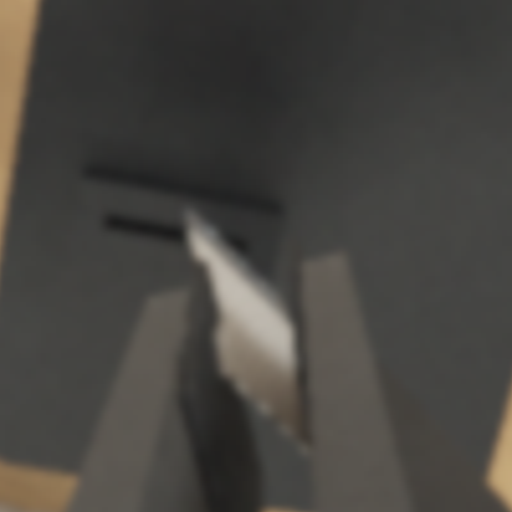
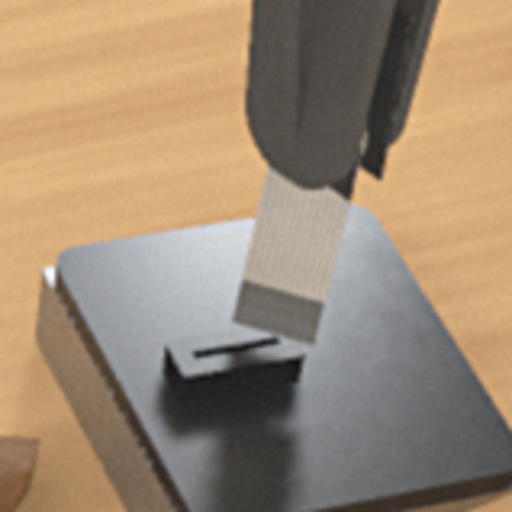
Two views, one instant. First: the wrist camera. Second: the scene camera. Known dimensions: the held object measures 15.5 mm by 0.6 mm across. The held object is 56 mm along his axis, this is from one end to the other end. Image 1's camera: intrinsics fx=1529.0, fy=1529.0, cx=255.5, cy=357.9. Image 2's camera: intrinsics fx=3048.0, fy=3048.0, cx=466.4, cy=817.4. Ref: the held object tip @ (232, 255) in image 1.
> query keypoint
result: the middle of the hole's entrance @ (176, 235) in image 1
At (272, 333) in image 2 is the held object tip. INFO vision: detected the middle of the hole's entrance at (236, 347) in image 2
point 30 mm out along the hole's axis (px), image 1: (169, 316)
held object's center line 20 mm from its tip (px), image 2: (294, 245)
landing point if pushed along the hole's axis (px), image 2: (271, 343)
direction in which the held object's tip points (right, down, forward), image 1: [-0.09, -0.32, 0.94]
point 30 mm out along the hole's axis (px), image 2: (259, 219)
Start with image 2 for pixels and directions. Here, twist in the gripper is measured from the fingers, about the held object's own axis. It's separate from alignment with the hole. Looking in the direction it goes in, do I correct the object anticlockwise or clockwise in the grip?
clockwise
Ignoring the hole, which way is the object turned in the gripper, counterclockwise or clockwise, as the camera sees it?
It's turned counterclockwise in the gripper.
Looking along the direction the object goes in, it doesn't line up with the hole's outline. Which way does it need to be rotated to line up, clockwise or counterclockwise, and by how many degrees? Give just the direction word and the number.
counterclockwise 35
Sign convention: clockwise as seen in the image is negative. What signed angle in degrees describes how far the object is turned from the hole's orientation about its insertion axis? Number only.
-35
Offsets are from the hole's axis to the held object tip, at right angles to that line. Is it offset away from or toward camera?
Away
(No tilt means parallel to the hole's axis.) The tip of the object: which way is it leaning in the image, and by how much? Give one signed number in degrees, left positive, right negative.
2°
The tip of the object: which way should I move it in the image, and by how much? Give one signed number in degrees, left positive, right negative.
-2°
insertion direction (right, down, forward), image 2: [-0.19, 0.63, 0.75]
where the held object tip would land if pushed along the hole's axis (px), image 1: (232, 249)
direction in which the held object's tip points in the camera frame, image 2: [-0.24, 0.66, 0.71]
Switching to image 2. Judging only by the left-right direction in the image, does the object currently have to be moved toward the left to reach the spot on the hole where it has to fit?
Yes
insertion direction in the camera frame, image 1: [-0.03, -0.34, 0.94]
